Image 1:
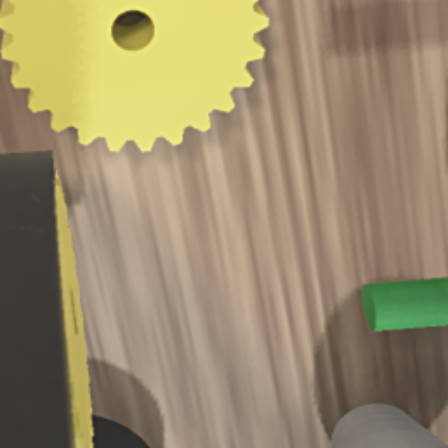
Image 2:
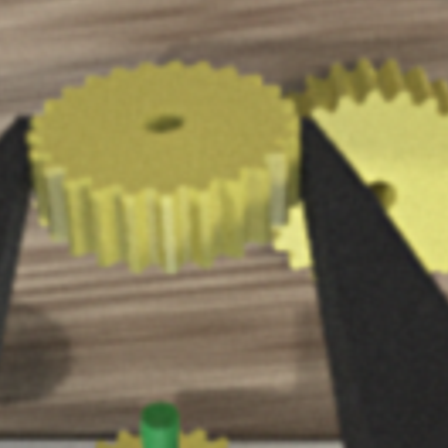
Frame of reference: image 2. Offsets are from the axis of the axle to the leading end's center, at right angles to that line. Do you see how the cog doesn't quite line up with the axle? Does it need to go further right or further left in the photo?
It needs to go further left.
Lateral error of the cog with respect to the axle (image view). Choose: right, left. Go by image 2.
Right
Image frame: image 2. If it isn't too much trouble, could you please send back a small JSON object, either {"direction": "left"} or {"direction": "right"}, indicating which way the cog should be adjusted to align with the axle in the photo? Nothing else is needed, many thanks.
{"direction": "left"}
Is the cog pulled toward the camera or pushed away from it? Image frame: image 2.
pushed
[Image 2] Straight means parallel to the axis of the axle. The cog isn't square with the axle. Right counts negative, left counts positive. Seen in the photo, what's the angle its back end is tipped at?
2.3°
